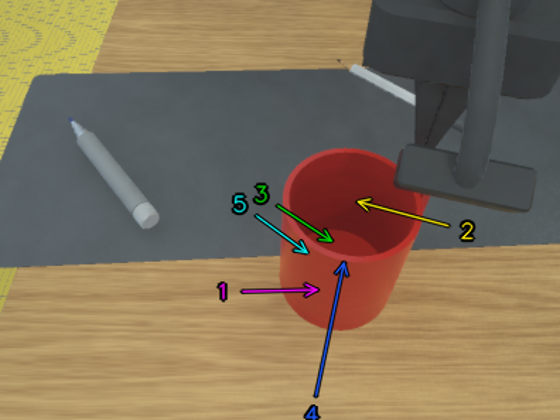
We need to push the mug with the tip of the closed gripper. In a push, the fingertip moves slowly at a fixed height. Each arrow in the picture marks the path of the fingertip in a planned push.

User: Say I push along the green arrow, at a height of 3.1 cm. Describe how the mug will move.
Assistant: It slides along with almost no turn.
